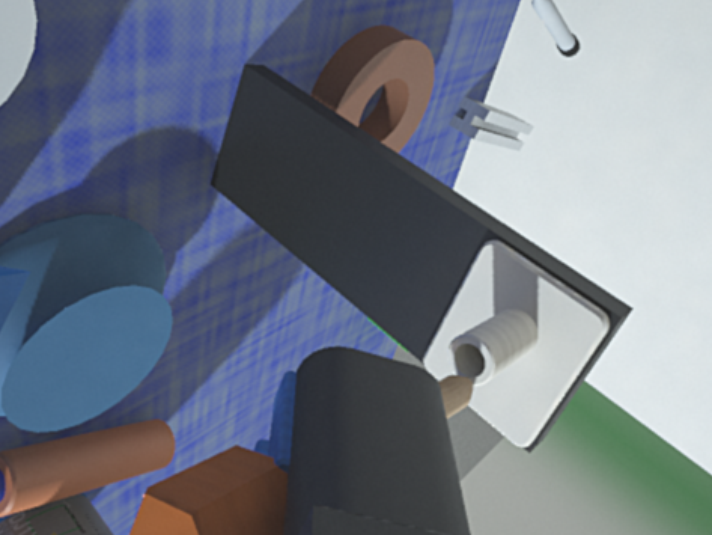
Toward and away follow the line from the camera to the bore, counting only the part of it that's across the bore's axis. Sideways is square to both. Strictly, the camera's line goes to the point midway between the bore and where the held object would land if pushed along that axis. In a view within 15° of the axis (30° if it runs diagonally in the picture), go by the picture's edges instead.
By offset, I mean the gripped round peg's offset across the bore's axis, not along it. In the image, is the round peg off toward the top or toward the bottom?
Bottom

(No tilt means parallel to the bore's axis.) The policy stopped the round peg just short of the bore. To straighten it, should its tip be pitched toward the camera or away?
Its tip should be pitched toward the camera.

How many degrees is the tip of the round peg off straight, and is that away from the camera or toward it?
4°, away from the camera

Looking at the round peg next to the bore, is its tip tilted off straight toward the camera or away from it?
Its tip is tilted off away from the camera.

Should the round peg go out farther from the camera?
No

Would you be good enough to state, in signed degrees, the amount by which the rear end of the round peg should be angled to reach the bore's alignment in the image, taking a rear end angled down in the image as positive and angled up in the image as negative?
+2°

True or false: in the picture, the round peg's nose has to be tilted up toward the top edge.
True

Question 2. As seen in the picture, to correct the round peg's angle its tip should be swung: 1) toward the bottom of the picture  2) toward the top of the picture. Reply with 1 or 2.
2
